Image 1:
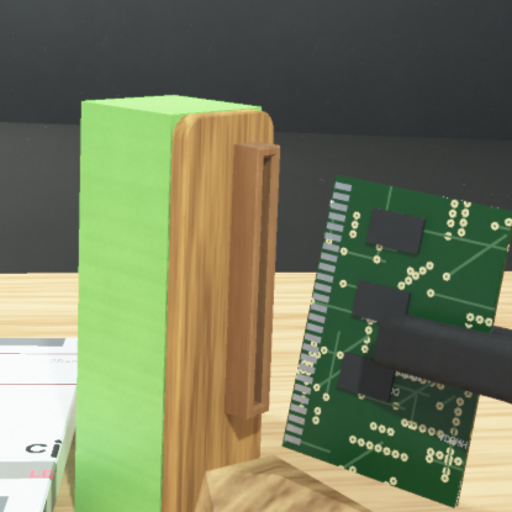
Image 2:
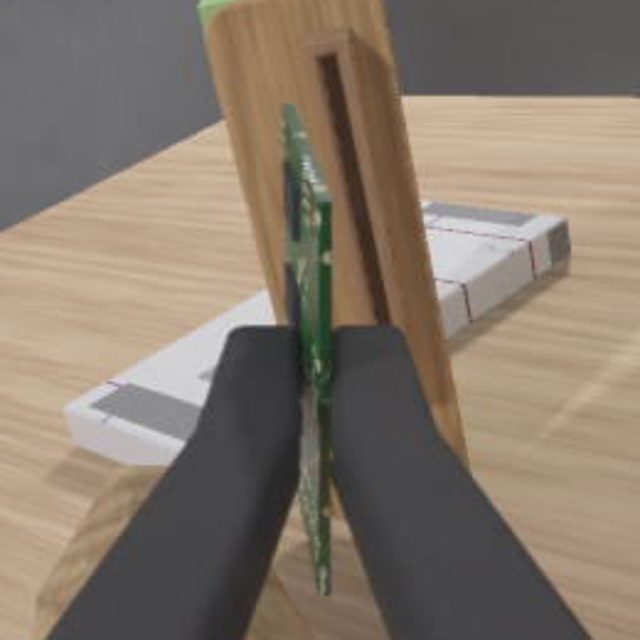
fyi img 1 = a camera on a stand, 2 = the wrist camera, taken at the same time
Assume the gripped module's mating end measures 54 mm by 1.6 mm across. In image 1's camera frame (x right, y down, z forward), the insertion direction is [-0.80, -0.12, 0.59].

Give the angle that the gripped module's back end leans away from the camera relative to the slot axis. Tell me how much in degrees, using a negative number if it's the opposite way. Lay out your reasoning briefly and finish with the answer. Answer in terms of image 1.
Leading end at (310, 310)
10 mm back along its center line: (354, 322)
If it were straight, that would be at (351, 321)
The difference has a component of 3.6 px further from the camera
At about 2.9 px/mm, that's 3.6 / 2.9 = 1.2 mm
Its back end leans asin(1.2 / 10) = 7° that way, so its leading end points nearer to the camera
So: +7

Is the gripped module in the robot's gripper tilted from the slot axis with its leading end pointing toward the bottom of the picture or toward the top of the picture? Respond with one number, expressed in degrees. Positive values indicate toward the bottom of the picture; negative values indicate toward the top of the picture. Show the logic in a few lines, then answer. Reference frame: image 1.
Leading end at (310, 310)
10 mm back along its center line: (354, 322)
If it were straight, that would be at (351, 321)
The difference has a component of 0.6 px toward the bottom of the picture
At about 5.3 px/mm, that's 0.6 / 5.3 = 0.1 mm
Its back end leans asin(0.1 / 10) = 1° that way, so its leading end points toward the top of the picture
So: -1

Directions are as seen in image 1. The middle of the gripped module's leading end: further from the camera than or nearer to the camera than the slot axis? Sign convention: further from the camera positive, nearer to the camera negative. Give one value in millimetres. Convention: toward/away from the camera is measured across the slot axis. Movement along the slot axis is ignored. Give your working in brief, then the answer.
Image 1: leading end at (310, 310), slot at (264, 283)
Image 2: leading end at (289, 287), slot at (363, 227)
Let g be the gap along the axis, d the offset away from image 1's camera, and s the offset downward in image 1
s ≈ 2.7 mm
In image 1 it looks 10.0 mm out along the axis: 0.78 g + 0.62 d = 10.0
In image 2 it looks -11.6 mm across the axis (right is positive): 0.96 d - 0.27 s = -11.6
Solving: g = 21.8 mm, d = -11.3 mm
So: -11.3

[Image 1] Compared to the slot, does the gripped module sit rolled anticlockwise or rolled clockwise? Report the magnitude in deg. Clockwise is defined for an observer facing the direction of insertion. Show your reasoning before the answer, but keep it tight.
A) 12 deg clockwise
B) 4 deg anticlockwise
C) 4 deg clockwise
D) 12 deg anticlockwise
Across its leading end, its midline runs from (284, 442) to (336, 178)
Matched to the slot, that would run from (298, 435) to (322, 179)
So it's rolled about 12° clockwise
So: A

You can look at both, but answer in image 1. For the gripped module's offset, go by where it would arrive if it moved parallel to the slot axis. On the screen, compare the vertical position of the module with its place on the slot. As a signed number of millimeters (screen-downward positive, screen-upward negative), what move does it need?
-2.7 mm

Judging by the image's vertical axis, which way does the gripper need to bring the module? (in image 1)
Up
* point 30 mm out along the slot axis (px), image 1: (378, 313)
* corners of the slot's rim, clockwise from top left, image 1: (265, 158), (273, 157), (263, 404), (255, 407)
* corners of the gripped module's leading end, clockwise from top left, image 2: (281, 108), (293, 108), (297, 443), (286, 443)
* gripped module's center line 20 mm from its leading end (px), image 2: (306, 350)
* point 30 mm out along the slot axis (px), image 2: (372, 303)
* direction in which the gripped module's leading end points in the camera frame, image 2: [-0.12, -0.48, 0.87]
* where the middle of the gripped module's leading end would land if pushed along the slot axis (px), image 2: (291, 234)
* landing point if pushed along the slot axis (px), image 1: (228, 287)
